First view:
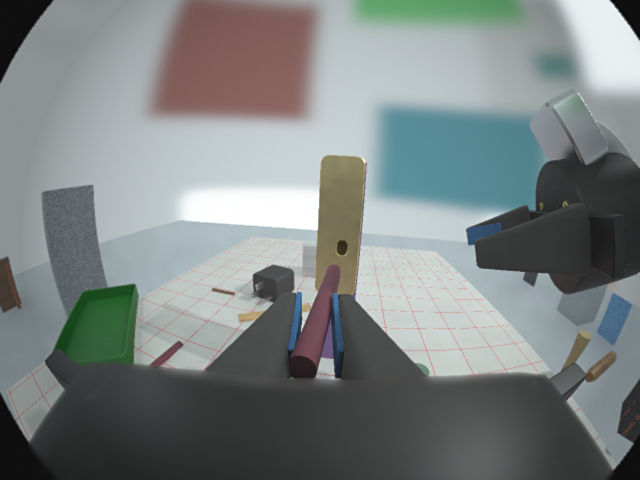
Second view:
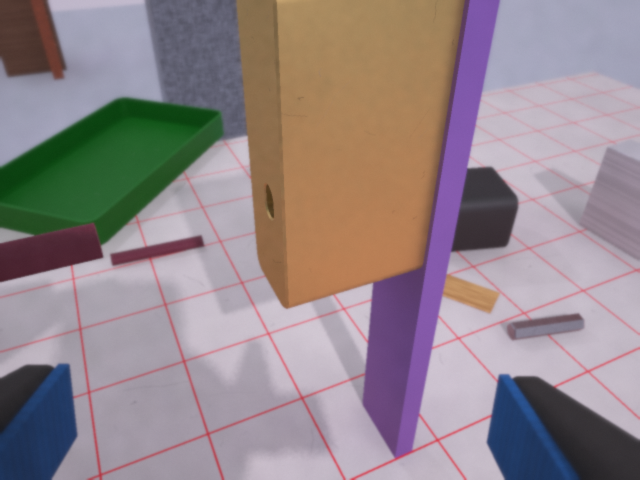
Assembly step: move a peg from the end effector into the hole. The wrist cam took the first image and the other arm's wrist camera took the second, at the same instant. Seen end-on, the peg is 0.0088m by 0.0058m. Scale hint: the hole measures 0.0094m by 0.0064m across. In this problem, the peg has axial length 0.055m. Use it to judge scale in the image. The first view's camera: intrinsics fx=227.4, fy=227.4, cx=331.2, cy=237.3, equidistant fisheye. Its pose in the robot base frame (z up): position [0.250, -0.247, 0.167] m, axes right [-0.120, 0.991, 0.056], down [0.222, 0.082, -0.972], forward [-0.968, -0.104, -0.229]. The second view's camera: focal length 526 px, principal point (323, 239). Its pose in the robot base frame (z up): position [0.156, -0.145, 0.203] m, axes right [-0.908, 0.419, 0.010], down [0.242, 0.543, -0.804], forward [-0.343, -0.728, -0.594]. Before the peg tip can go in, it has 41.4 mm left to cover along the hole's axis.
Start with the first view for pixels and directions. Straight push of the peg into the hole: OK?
Yes. It's lined up and straight, so guide it straight in.
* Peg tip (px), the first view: (333, 274)
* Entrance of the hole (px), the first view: (341, 248)
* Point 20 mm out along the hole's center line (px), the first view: (338, 258)
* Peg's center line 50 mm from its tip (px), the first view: (307, 354)
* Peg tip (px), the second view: (98, 240)
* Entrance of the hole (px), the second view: (268, 201)
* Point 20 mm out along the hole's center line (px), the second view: (191, 219)
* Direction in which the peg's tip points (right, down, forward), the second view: [0.91, -0.24, 0.34]
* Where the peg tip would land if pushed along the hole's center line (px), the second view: (268, 201)
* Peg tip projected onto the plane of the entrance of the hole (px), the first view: (341, 248)
